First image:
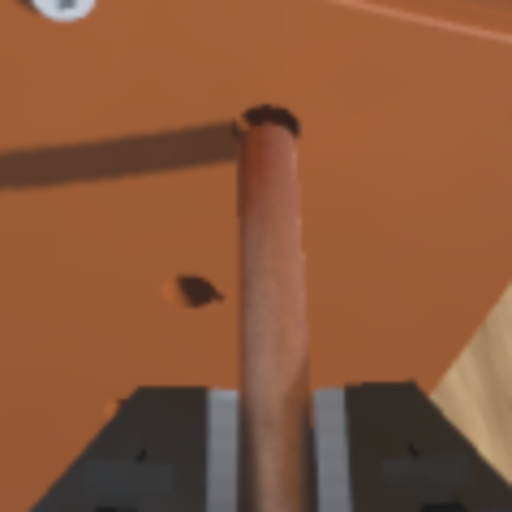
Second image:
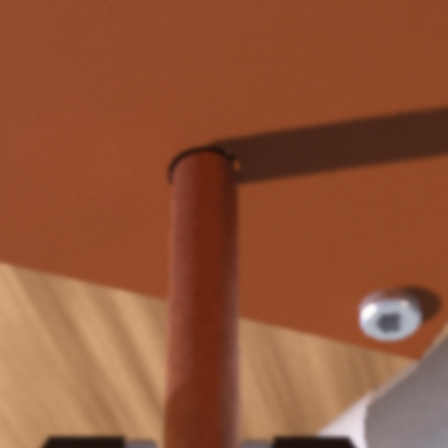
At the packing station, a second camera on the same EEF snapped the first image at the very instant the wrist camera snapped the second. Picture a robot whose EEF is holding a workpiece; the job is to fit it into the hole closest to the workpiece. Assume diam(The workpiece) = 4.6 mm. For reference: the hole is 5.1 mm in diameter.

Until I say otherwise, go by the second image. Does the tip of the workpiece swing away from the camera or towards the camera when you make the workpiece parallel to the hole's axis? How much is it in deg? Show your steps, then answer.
Tip at (205, 176)
20 mm back along its center line: (202, 394)
If it were straight, that would be at (206, 396)
The difference has a component of 1.6 px towards the camera
At about 10.17 px/mm, that's 1.6 / 10.17 = 0.2 mm
Its back end leans asin(0.2 / 20) = 1° that way, so its tip points away from the camera
Answer: 1 degree towards
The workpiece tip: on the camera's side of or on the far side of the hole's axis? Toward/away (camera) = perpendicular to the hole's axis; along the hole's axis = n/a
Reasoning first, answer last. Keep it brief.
The second image: tip at (205, 176), hole at (205, 174)
The first image: tip at (266, 145), hole at (266, 129)
Let g be the gap along the axis, d the offset away from the second image's camera, and s the offset to the right in the second image
s ≈ 0.0 mm
In the second image it looks 0.2 mm out along the axis: 0.67 g + 0.74 d = 0.2
In the first image it looks 1.3 mm out along the axis: 0.67 g - 0.74 d + 0.01 s = 1.3
Solving: g = 1.1 mm, d = -0.7 mm
Answer: Camera's side
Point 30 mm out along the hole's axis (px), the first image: (269, 438)
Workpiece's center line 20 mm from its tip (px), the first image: (272, 339)
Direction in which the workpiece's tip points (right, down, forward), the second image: [0.01, -0.81, 0.58]
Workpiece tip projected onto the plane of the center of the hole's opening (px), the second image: (205, 166)
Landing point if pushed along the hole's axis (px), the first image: (266, 136)
